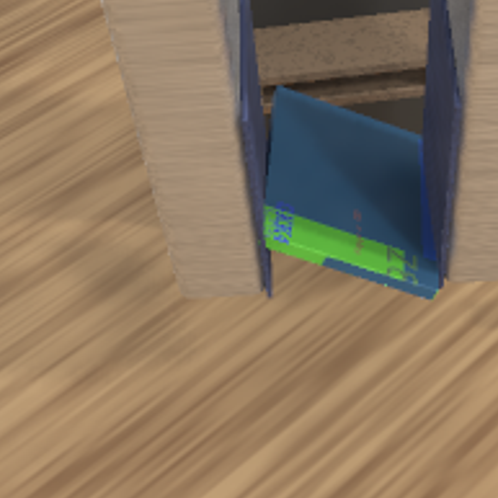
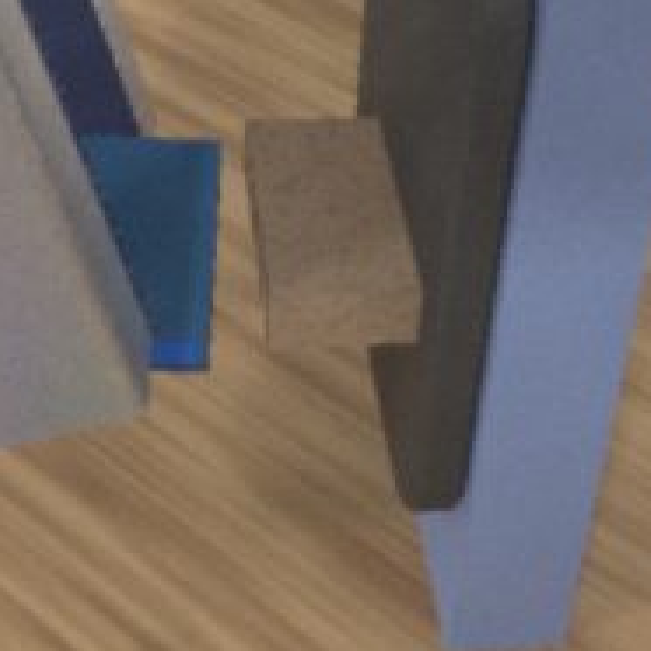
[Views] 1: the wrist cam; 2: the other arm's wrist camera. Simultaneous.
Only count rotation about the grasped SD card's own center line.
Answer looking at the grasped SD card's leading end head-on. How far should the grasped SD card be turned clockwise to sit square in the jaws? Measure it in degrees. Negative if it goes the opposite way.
25

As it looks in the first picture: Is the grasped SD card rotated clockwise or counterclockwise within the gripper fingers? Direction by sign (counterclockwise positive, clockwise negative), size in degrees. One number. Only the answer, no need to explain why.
-25

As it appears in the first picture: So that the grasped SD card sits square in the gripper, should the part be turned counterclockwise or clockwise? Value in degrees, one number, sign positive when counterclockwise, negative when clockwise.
25

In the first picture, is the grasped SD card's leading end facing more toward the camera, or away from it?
away

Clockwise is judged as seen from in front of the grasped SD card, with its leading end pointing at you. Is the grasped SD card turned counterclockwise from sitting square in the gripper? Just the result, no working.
yes
